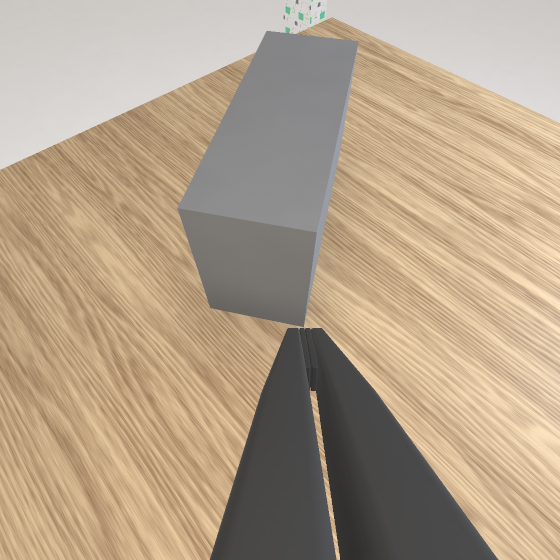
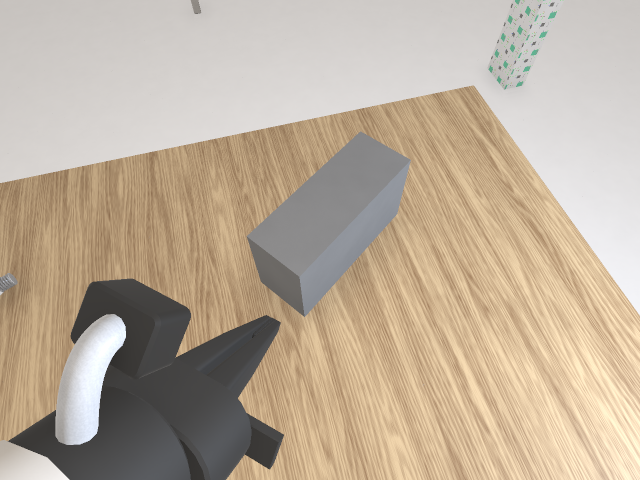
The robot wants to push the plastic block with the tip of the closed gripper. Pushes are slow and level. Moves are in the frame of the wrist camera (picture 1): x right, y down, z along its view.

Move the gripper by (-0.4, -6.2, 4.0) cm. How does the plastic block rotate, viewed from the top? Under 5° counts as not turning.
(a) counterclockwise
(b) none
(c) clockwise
b

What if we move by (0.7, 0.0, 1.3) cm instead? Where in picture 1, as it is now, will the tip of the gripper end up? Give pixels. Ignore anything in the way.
(318, 333)

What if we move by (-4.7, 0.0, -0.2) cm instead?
(179, 339)
